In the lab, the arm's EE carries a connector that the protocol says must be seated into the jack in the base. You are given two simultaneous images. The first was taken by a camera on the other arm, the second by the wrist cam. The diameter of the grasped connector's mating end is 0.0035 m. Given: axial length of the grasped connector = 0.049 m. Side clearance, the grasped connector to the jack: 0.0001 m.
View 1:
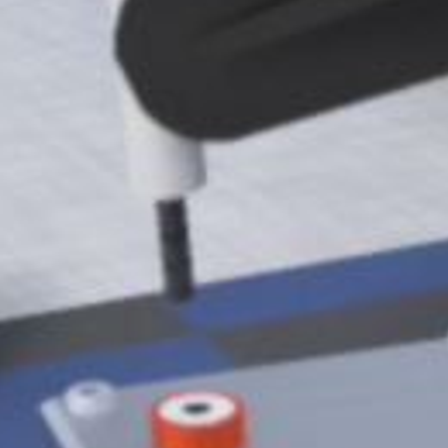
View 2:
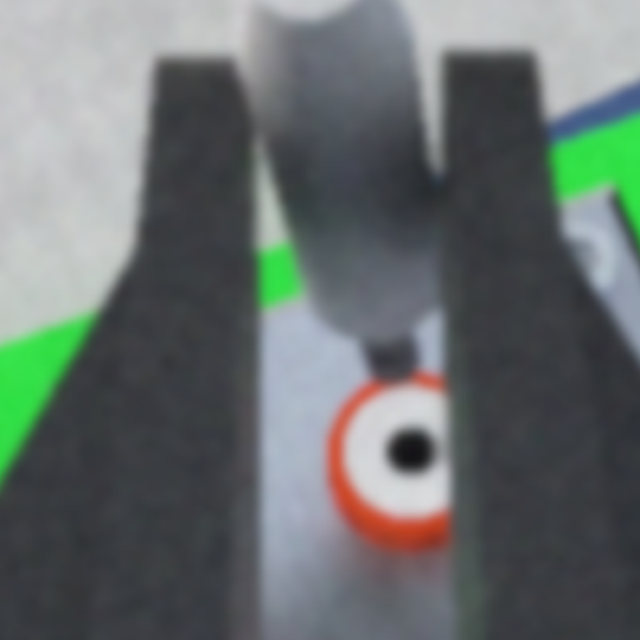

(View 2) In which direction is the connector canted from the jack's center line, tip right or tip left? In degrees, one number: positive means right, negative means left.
5
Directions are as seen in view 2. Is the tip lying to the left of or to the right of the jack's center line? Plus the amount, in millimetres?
1.3 mm left
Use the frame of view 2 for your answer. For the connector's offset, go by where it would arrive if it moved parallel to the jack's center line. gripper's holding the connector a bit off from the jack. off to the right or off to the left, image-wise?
to the left
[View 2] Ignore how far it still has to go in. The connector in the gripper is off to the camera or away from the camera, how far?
Away from the camera, 1.0 mm.
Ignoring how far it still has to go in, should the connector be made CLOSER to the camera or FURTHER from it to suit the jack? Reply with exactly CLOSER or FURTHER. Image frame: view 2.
CLOSER
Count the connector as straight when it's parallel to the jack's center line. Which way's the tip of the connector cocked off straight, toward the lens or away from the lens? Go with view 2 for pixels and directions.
Toward
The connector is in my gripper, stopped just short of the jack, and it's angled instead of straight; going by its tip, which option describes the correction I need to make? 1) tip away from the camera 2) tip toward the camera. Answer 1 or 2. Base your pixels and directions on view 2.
1
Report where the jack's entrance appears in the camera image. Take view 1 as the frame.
[196, 408]
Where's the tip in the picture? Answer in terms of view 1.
[180, 298]
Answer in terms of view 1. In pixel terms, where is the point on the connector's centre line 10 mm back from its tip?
[172, 217]
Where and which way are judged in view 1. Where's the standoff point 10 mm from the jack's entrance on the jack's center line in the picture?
[193, 329]
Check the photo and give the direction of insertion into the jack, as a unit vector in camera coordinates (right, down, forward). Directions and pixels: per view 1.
[0.07, 0.88, 0.47]
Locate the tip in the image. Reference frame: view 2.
[393, 363]
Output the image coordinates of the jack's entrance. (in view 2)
[411, 451]
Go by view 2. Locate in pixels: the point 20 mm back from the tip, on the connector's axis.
[364, 228]
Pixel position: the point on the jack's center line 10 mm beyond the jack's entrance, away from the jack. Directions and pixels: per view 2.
[413, 402]
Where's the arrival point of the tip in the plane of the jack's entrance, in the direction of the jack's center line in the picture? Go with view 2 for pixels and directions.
[391, 435]
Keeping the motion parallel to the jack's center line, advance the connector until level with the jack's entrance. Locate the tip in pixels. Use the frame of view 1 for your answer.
[186, 413]
